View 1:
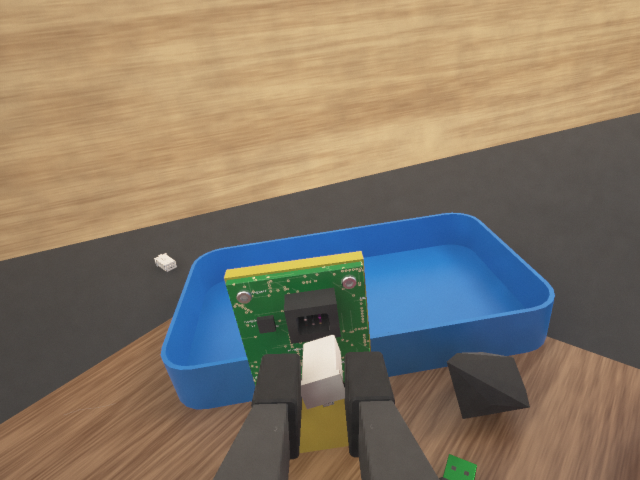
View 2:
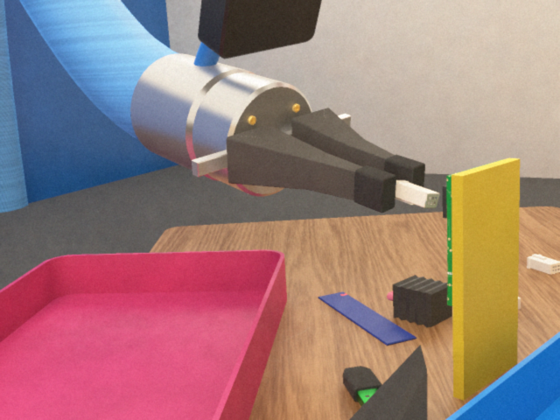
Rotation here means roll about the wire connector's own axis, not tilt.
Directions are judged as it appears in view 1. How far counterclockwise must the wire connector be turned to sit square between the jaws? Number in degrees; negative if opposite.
-18
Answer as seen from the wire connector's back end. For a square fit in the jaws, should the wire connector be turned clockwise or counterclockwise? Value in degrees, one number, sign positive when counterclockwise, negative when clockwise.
-18
